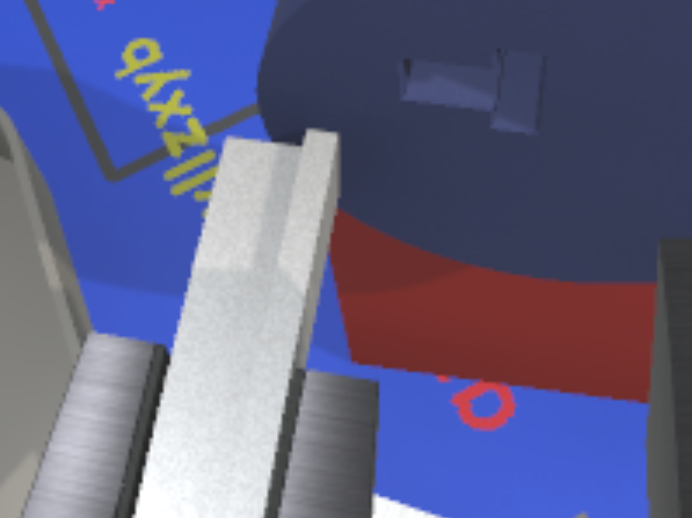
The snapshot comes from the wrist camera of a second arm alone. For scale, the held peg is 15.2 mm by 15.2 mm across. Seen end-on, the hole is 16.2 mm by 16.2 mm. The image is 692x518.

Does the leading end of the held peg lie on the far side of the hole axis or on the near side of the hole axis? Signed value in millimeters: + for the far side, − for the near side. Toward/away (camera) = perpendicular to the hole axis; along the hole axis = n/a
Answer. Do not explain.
+24
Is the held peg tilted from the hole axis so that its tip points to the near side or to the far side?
Far side
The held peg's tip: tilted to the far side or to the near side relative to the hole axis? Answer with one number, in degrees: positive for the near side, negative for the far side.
-5
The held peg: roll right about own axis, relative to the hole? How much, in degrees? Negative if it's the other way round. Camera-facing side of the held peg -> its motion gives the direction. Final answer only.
+4
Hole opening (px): [470, 88]
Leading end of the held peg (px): [283, 155]
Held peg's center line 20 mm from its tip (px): [254, 284]
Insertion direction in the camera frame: [0.15, -0.89, 0.42]
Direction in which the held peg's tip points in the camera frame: [0.12, -0.86, 0.49]
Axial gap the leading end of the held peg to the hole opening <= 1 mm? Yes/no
Yes
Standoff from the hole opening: 1 mm
